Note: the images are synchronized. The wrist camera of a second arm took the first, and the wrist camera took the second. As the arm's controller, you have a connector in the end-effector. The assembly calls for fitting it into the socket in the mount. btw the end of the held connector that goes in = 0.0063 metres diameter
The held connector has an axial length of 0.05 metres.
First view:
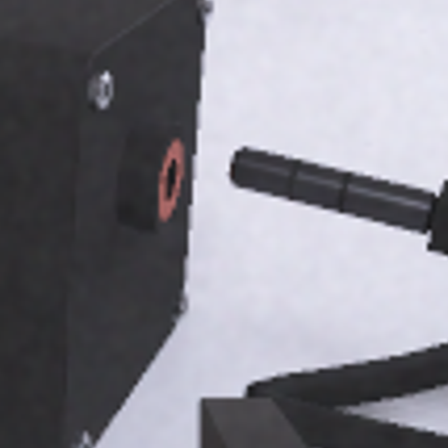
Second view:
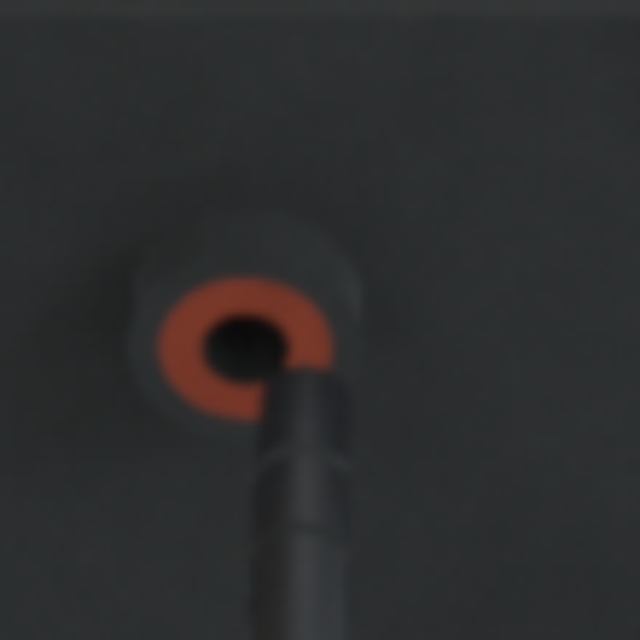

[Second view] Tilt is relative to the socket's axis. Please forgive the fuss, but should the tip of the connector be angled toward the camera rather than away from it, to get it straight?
No
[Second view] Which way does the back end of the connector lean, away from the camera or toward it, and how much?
Away from the camera, 4 degrees.
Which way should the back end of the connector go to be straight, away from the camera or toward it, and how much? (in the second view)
Toward the camera, 4 degrees.
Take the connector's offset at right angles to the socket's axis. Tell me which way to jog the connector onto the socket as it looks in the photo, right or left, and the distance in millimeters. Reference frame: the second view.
Left, 4 millimeters
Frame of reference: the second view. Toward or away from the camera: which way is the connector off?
Toward the camera
